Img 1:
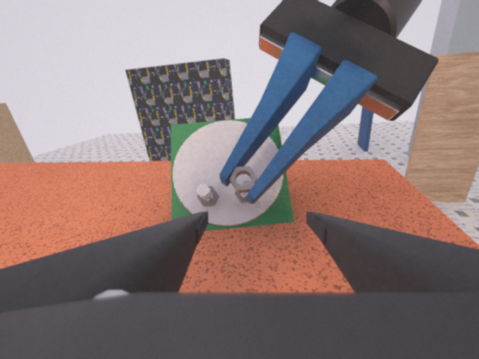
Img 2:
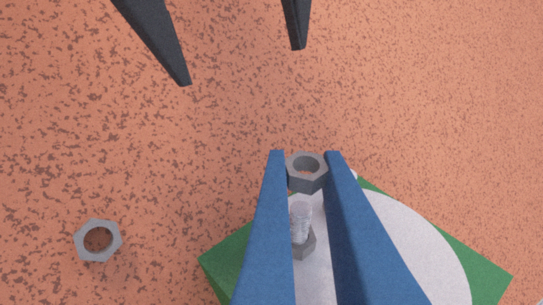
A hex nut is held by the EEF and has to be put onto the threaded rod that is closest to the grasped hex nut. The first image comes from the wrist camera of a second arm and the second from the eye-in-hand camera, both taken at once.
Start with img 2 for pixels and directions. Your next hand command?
Shift the hex nut 1.6 mm to the near side. Then slide it straight on.
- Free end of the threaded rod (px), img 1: [245, 185]
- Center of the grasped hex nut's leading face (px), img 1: [243, 181]
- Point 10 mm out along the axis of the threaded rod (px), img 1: [245, 182]
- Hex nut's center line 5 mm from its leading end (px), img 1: [243, 179]
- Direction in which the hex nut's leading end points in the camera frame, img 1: [0.01, 0.28, 0.96]
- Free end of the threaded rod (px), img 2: [301, 208]
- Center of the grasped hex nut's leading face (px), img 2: [304, 179]
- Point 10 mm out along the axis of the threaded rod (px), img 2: [302, 192]
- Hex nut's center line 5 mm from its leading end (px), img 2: [305, 171]
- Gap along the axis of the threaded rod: 16.1 mm
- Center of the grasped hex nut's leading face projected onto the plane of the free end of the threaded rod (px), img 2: [301, 205]
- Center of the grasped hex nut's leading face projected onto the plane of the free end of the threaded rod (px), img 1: [243, 187]
